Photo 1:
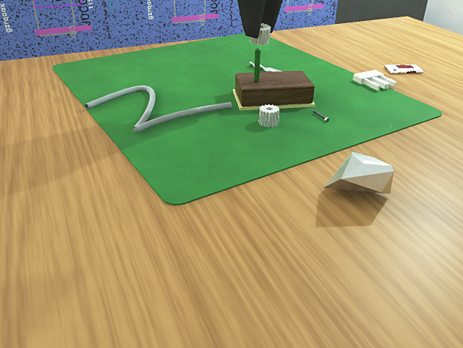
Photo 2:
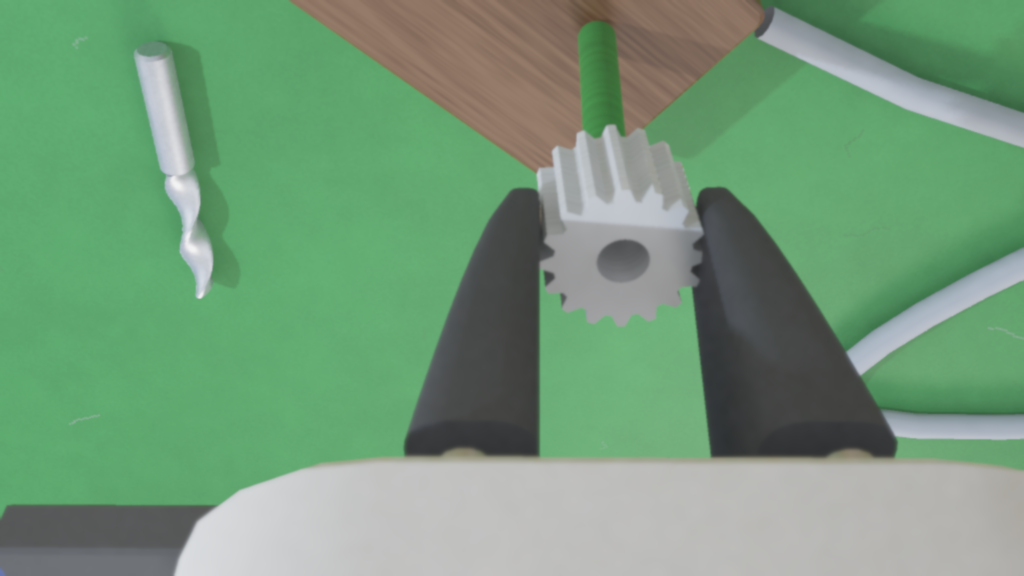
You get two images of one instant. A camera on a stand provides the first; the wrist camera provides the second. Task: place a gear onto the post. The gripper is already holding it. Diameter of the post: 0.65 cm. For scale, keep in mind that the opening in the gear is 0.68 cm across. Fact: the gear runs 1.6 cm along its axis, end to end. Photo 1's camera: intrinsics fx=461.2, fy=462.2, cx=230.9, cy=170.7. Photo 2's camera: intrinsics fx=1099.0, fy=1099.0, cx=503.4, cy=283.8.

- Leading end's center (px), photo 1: (259, 41)
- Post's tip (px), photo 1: (257, 48)
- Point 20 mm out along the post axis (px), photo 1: (258, 30)
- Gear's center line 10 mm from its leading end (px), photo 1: (260, 32)
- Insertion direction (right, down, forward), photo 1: [-0.01, 0.85, 0.53]
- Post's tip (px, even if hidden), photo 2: (606, 167)
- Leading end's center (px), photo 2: (609, 192)
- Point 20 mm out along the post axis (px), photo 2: (613, 258)
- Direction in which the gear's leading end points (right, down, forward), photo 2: [-0.03, -0.60, 0.80]
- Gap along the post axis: 8.2 mm
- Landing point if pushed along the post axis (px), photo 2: (606, 158)
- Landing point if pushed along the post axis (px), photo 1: (259, 48)

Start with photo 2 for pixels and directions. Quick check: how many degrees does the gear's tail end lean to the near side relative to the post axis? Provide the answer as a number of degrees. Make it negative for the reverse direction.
6

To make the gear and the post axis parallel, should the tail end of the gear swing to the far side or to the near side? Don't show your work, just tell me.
Far side

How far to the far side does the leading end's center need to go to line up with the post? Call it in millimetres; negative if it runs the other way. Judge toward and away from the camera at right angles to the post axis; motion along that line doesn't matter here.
1.6

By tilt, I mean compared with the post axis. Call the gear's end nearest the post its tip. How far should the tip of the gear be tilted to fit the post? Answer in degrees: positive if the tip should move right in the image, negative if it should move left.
+4°

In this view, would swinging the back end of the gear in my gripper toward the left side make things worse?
No
